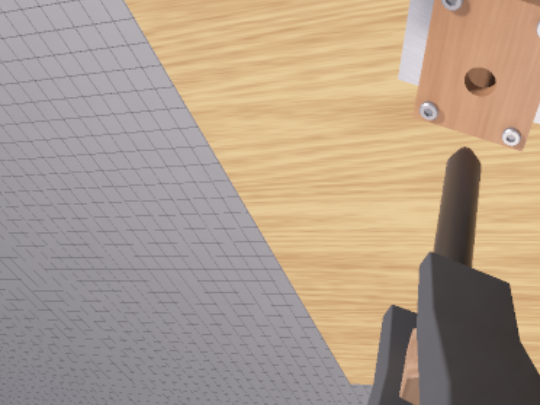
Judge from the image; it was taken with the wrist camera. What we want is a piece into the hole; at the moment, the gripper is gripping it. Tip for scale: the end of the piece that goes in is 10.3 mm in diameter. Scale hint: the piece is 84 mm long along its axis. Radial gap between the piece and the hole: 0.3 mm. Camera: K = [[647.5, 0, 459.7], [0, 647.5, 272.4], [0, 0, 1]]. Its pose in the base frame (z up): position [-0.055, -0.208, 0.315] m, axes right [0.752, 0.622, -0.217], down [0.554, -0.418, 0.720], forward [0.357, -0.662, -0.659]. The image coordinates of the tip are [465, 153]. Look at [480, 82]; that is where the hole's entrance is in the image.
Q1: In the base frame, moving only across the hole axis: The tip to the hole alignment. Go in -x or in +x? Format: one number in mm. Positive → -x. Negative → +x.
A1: 4
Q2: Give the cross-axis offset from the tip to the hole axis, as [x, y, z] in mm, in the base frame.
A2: [-3.6, -0.1, 0.0]
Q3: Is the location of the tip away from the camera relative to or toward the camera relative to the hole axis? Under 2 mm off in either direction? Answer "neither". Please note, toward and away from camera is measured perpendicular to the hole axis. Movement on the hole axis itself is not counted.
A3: neither
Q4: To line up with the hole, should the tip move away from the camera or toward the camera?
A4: toward
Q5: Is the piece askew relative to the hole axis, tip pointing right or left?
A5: left
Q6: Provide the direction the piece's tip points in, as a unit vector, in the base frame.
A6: [-0.10, -0.09, -0.99]
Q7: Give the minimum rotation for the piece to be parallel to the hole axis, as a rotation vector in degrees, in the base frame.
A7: [5, -6, 0]
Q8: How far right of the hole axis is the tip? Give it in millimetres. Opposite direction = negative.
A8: 3
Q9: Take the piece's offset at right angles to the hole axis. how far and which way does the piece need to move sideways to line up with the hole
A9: 3 mm left
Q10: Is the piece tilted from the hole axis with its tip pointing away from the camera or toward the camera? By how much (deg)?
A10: away, 2°
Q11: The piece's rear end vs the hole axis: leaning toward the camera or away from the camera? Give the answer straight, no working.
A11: toward
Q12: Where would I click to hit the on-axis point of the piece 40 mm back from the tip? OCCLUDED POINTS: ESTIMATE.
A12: [453, 248]
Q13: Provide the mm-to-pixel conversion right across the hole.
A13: 3.0
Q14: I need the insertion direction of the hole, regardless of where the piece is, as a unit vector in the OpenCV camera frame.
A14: [0.22, -0.72, 0.66]
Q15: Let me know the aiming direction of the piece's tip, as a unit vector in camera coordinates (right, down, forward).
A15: [0.08, -0.73, 0.68]
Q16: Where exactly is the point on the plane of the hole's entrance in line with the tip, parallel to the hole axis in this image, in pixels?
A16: [488, 88]
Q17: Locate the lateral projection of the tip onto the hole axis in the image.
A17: [456, 146]
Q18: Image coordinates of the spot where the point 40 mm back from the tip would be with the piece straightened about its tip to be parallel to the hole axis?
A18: [432, 246]
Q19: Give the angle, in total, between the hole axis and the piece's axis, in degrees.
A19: 8°
